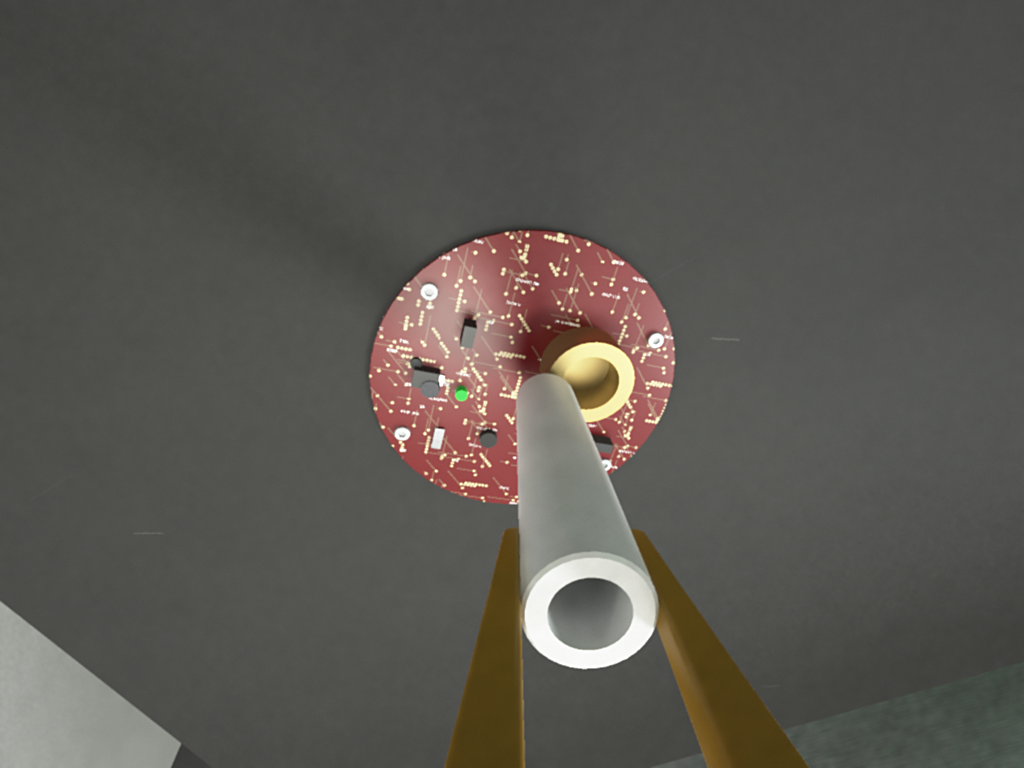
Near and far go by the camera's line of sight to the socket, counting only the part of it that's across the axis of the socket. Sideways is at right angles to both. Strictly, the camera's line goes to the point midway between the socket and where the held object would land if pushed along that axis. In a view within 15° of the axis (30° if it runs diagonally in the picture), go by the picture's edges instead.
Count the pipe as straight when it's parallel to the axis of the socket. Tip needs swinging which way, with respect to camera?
Toward the camera.
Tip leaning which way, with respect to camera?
Away from the camera.
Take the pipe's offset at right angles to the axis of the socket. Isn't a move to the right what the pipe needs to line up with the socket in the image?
Yes
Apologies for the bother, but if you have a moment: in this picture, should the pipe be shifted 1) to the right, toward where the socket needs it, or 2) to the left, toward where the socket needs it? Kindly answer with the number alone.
1
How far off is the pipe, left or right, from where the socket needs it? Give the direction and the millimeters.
19 mm left
